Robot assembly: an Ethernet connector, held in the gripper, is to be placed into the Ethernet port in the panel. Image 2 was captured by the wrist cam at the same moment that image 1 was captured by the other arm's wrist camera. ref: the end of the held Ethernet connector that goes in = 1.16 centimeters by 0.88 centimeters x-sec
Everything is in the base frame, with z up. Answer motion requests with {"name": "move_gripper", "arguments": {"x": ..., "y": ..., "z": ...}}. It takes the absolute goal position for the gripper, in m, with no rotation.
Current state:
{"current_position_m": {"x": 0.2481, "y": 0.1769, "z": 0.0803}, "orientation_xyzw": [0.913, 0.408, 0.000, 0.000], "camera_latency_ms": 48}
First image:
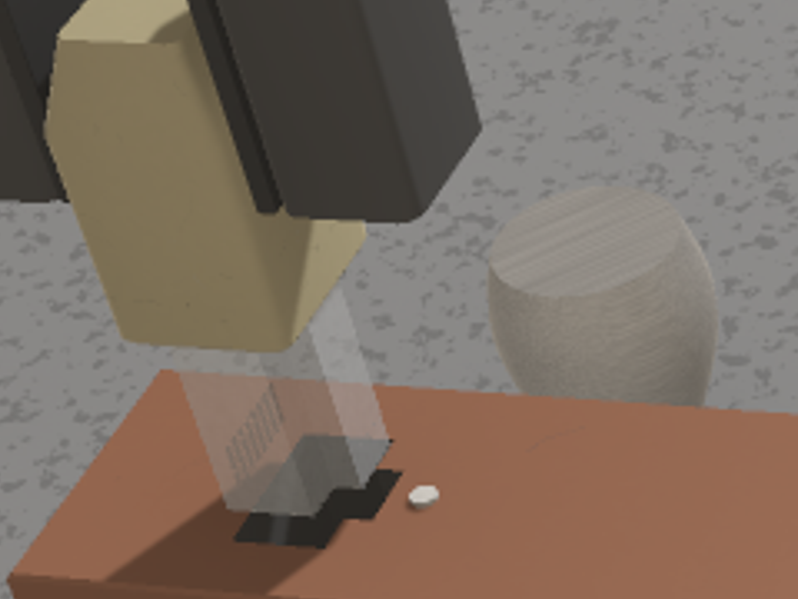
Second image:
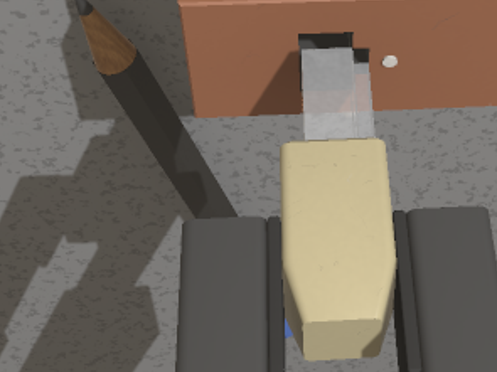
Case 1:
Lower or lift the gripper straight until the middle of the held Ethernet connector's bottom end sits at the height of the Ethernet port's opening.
{"name": "move_gripper", "arguments": {"x": 0.2481, "y": 0.1769, "z": 0.0780}}
